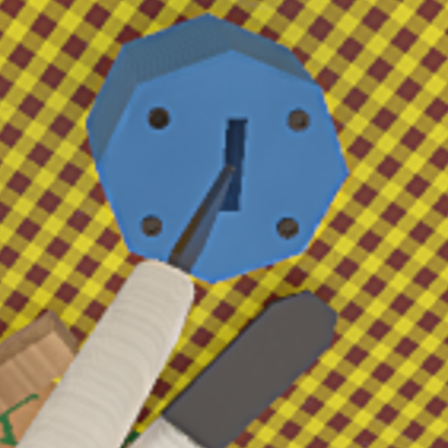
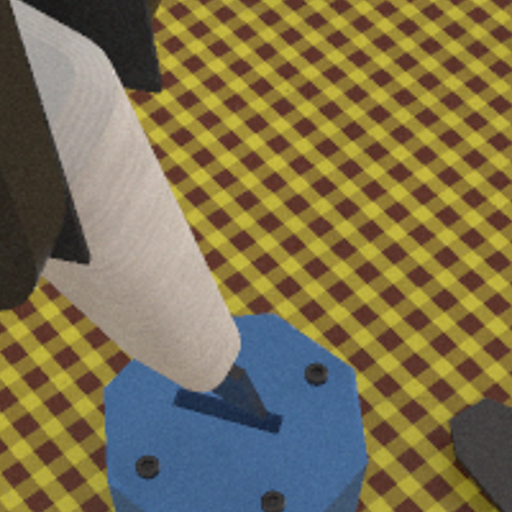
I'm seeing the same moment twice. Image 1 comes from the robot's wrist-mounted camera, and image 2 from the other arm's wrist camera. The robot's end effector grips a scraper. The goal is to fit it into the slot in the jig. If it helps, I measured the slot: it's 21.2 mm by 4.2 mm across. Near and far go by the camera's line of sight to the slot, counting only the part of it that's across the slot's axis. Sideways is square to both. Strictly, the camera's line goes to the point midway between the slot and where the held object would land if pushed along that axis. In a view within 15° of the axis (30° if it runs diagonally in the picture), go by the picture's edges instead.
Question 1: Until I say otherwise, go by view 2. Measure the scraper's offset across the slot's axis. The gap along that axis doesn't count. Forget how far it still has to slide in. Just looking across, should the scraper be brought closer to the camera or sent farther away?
farther away
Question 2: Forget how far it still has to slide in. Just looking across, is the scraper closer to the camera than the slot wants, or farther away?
closer
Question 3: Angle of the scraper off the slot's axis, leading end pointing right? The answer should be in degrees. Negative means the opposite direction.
6
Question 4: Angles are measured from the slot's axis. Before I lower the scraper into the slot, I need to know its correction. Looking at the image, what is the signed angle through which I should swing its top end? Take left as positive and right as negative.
-6°
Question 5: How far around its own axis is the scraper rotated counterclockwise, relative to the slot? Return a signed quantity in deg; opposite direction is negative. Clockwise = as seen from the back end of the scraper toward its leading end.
-14
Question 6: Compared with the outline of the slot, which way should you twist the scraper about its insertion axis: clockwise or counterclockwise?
Twist it counterclockwise.
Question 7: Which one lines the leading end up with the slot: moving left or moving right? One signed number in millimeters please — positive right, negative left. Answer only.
0.8
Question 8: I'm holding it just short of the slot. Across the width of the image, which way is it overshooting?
To the left.
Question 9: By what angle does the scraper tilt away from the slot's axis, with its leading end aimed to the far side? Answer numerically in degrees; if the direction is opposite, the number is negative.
22
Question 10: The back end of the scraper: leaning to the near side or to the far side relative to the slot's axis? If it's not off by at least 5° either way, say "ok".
near side
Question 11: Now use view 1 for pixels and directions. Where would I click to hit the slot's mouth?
(233, 165)
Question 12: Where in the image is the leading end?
(224, 190)
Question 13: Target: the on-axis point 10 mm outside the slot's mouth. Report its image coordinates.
(242, 183)
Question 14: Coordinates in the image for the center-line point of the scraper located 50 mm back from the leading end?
(156, 304)
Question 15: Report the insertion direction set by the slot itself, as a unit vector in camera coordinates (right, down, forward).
[-0.01, -0.31, 0.95]
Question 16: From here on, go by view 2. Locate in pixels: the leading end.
(223, 396)
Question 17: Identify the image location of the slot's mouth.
(227, 410)
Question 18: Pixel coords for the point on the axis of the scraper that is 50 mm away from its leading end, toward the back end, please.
(179, 338)
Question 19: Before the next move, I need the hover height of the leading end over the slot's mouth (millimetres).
12.2 mm
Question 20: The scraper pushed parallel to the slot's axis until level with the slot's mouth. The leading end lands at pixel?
(224, 429)
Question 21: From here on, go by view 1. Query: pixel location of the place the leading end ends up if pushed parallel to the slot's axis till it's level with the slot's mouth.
(213, 167)
